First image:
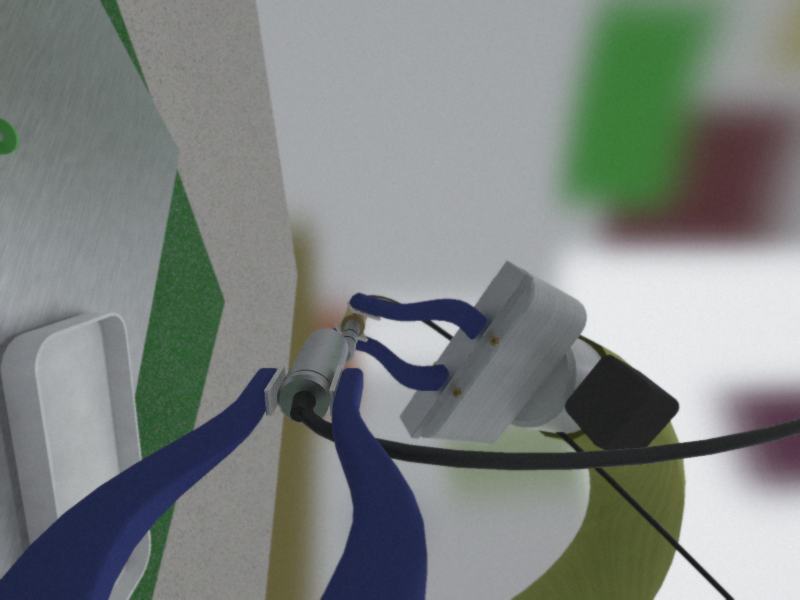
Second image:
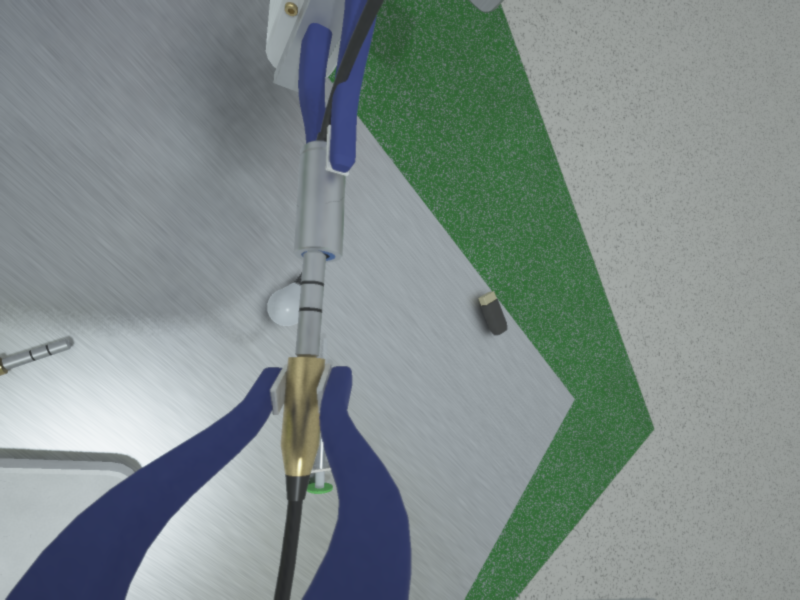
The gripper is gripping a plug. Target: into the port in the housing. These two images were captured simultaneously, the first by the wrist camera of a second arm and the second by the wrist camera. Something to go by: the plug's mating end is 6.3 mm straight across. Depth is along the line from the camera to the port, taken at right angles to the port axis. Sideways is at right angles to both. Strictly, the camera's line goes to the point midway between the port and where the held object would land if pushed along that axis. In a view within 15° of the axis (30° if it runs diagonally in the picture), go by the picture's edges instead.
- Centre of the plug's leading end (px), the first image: (344, 354)
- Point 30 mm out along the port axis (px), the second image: (313, 356)
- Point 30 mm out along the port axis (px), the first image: (339, 318)
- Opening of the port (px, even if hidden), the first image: (327, 348)
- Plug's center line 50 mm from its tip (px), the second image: (300, 436)
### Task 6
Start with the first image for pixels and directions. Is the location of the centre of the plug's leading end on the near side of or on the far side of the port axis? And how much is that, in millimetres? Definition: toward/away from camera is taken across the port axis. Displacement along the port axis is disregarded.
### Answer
Far side, 1 mm
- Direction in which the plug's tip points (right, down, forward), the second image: [0.03, -0.98, 0.22]
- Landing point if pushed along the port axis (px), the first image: (343, 356)
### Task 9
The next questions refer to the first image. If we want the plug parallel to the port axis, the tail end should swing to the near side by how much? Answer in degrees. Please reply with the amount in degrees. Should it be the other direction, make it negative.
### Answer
1
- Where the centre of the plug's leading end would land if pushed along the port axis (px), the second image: (315, 248)
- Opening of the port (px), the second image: (318, 255)
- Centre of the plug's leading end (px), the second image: (315, 252)
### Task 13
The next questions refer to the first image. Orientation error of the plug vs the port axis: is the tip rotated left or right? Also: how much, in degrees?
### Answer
0°
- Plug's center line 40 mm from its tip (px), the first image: (355, 318)
